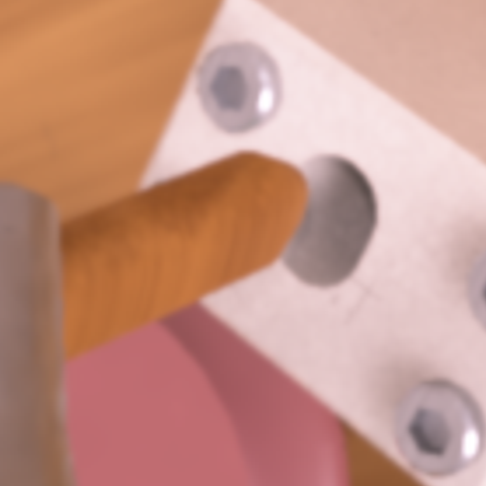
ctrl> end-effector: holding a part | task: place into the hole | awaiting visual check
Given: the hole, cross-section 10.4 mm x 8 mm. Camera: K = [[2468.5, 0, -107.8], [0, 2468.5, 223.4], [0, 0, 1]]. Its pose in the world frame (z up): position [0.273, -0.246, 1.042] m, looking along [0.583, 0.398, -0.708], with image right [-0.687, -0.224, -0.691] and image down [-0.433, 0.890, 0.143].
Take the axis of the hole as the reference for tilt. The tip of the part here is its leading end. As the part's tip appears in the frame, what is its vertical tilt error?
Tip tilted up
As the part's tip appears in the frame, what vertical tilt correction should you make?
Tip tilted down
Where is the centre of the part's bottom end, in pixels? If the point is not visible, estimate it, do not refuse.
(282, 196)
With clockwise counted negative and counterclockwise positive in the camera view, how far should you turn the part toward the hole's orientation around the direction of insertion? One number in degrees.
-8°
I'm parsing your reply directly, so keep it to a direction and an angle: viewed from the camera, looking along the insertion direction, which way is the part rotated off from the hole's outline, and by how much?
counterclockwise 8°
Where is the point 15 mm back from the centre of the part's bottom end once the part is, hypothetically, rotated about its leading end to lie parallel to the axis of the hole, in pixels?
(150, 227)
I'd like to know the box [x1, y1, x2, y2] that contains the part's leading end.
[256, 160, 308, 232]
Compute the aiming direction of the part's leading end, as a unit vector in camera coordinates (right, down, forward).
[0.67, -0.25, 0.70]
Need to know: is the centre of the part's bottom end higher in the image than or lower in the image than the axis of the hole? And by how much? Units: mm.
2.4 mm higher
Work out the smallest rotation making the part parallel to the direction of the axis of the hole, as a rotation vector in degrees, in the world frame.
[6, 3, 0]
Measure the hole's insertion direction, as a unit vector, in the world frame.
[0.00, 0.00, -1.00]
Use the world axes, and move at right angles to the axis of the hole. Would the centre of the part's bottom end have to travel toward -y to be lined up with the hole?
no
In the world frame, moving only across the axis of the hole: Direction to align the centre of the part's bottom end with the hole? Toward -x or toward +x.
+x
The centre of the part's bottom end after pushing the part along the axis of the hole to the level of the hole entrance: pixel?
(350, 180)
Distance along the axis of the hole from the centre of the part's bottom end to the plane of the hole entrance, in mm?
8.4 mm
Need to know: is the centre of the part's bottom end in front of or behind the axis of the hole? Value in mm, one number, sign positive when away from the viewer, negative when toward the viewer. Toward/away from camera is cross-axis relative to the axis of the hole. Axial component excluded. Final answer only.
-3.0
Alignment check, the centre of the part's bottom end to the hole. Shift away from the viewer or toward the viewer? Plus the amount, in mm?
3.0 mm away
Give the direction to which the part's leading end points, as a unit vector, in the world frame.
[0.05, -0.10, -0.99]
